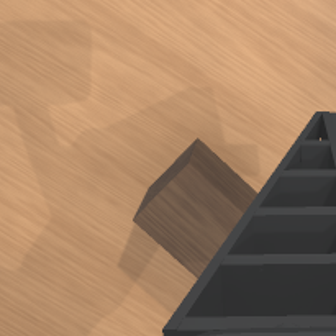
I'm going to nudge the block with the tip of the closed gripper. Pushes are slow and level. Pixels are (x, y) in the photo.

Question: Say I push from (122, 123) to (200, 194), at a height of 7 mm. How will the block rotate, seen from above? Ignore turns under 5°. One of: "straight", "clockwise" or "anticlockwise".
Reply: straight
